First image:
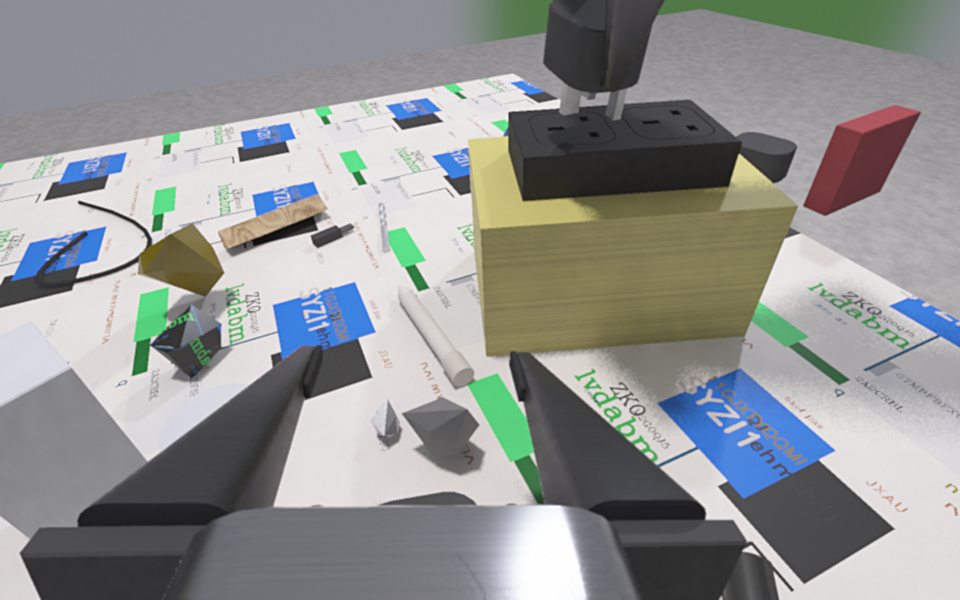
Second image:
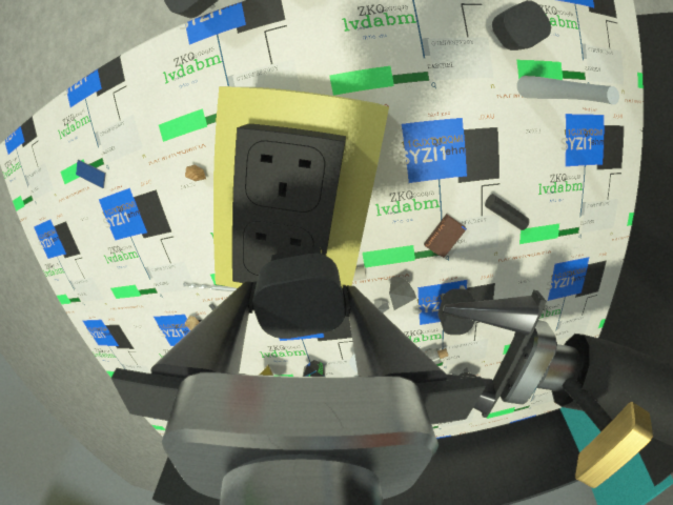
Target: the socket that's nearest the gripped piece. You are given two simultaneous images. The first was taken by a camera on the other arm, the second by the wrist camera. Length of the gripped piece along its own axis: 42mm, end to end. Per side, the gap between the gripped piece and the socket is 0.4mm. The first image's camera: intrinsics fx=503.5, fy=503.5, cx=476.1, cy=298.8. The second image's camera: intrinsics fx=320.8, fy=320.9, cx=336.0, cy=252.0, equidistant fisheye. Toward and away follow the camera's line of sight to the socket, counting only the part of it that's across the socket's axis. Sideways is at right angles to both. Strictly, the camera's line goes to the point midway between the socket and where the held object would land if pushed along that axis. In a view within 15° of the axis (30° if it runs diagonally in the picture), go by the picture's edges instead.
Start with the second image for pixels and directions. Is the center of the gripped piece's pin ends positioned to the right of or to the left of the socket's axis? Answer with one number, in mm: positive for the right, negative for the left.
16.4

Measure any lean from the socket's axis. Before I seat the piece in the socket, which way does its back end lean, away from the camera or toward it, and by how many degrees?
Toward the camera, by 4 degrees.

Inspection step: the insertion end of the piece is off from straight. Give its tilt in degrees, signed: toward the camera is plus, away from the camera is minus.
-4°

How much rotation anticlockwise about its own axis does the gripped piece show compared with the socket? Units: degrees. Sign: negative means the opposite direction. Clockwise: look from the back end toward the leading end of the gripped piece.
18

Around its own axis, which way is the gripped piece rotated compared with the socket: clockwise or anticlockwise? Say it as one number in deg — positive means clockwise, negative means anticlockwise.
-18

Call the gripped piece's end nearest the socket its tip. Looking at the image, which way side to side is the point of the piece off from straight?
Left

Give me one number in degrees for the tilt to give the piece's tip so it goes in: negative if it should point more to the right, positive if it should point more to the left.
-6°
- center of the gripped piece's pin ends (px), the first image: (582, 110)
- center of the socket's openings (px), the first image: (570, 127)
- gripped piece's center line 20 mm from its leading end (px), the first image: (590, 67)
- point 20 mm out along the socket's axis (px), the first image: (573, 87)
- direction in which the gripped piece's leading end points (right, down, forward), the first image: [-0.01, 0.69, 0.73]
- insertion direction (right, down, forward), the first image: [0.04, 0.77, 0.64]
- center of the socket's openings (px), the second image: (276, 252)
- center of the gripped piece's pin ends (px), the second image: (300, 267)
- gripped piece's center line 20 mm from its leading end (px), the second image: (299, 285)
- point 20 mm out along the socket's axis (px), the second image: (269, 268)
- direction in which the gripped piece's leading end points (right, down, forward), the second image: [-0.09, -0.45, 0.89]
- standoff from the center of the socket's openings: 14.4 mm
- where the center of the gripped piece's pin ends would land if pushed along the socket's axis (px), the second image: (303, 255)
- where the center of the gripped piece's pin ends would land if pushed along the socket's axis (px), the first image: (579, 140)

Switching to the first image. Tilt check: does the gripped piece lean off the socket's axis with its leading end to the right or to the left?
left

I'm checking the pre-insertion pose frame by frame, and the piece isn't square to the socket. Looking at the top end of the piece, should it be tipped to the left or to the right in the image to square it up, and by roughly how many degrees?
To the left, about 5°
